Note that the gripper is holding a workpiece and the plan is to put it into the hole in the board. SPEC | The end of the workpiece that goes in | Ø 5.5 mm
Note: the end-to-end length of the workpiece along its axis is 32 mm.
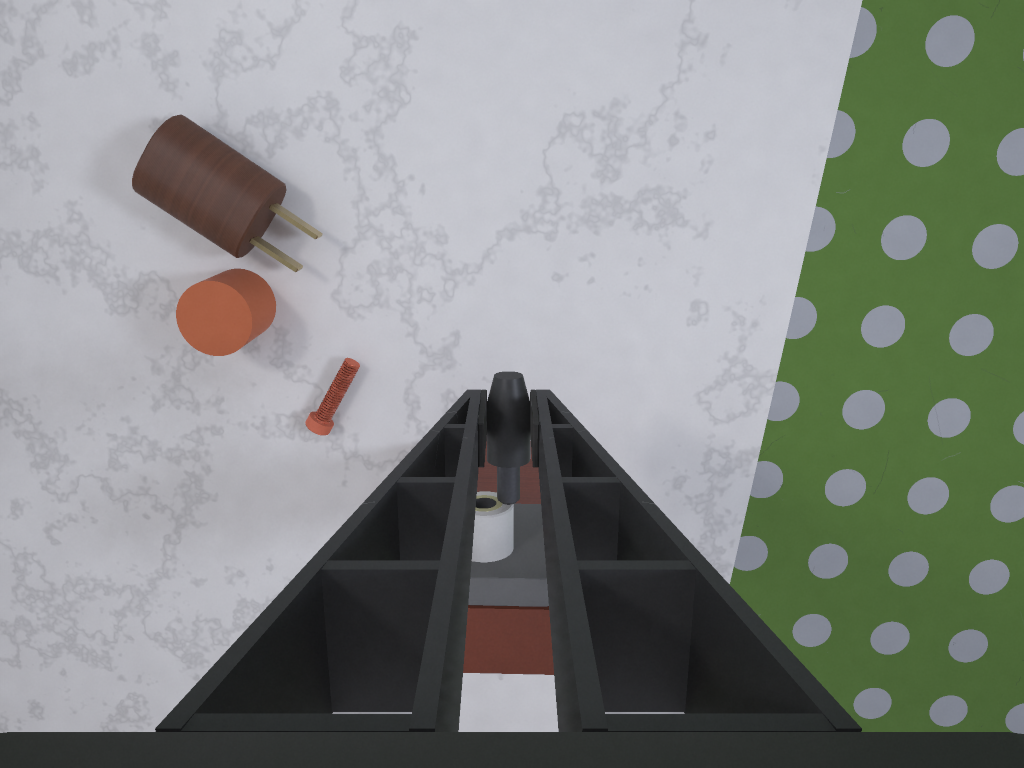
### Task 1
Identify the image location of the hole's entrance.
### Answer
[483, 503]

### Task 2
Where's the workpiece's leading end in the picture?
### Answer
[508, 501]

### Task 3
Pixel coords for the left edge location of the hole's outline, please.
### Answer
[471, 503]

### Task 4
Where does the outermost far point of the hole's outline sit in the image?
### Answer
[484, 497]

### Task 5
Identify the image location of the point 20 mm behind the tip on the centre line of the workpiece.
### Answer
[508, 423]

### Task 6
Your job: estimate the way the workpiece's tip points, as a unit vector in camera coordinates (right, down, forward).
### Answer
[0.00, 0.96, 0.30]

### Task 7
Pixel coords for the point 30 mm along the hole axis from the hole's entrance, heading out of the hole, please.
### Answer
[482, 384]

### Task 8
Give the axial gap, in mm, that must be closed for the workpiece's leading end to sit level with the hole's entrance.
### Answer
0 mm

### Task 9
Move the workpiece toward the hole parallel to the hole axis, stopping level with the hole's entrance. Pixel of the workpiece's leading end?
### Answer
[508, 501]

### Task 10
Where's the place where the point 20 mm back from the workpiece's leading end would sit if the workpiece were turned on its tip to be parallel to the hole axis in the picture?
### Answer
[508, 423]

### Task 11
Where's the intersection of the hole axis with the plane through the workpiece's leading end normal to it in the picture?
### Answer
[483, 502]

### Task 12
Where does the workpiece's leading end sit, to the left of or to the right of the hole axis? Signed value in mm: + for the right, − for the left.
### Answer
6

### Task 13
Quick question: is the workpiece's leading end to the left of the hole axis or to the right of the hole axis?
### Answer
Right

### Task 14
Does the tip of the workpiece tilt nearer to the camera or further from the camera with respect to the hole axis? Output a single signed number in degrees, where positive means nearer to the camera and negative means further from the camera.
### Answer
0

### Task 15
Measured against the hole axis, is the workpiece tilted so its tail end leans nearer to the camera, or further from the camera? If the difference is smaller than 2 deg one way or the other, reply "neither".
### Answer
neither
